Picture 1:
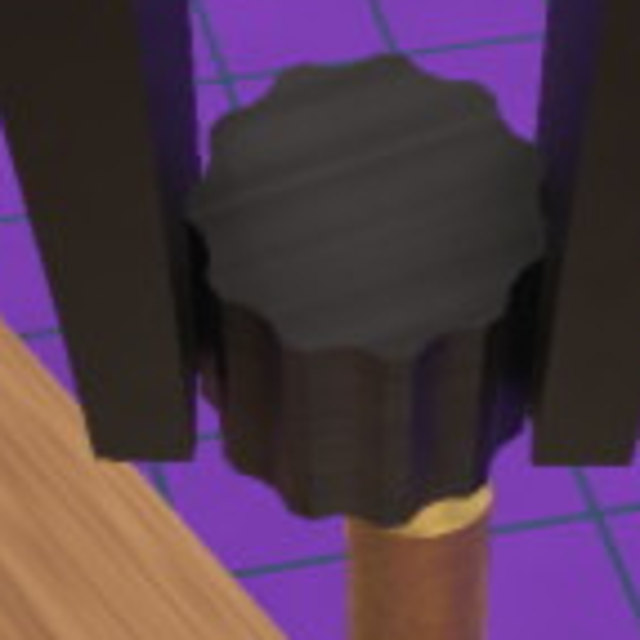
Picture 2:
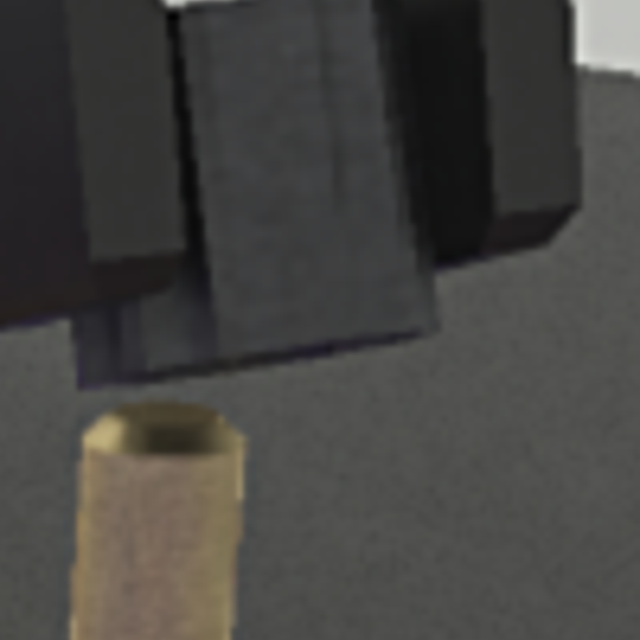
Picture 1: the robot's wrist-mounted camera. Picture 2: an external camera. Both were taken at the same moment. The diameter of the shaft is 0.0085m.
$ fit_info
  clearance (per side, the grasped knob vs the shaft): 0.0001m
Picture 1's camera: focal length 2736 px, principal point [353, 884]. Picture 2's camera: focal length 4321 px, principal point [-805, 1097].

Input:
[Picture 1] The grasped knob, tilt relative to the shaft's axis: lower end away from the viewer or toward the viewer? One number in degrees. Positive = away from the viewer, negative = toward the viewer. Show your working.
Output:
If it were straight, the grasped knob would be seen about 50° from end-on
It's seen about 31° from end-on
Its tail end leans 50 - 31 = 19° toward the viewer, so its lower end points away from the viewer
So: 19
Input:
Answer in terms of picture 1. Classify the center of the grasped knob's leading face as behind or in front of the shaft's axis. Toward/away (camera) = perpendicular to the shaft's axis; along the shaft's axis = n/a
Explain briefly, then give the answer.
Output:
Picture 1: lower end at [366, 384], shaft at [419, 467]
Picture 2: lower end at [255, 361], shaft at [165, 412]
Let g be the gap along the axis, d the offset away from picture 1's camera, and s the offset to the right in picture 1
s ≈ -3.0 mm
In picture 1 it looks 4.6 mm out along the axis: 0.75 g + 0.66 d + 0.01 s = 4.6
In picture 2 it looks 2.8 mm out along the axis: 0.97 g - 0.19 d - 0.12 s = 2.8
Solving: g = 3.2 mm, d = 3.4 mm
So: Behind
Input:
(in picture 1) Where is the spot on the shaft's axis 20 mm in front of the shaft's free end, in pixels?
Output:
[423, 175]
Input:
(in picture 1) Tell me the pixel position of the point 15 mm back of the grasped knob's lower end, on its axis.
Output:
[369, 233]
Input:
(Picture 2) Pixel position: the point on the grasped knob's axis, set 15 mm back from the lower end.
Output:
[220, 73]
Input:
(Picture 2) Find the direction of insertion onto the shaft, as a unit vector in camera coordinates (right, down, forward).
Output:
[0.02, 0.93, 0.38]
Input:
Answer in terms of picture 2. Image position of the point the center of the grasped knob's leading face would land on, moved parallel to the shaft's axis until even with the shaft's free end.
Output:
[250, 421]
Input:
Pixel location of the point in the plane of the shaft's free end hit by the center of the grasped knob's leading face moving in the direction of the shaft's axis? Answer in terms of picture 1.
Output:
[366, 427]
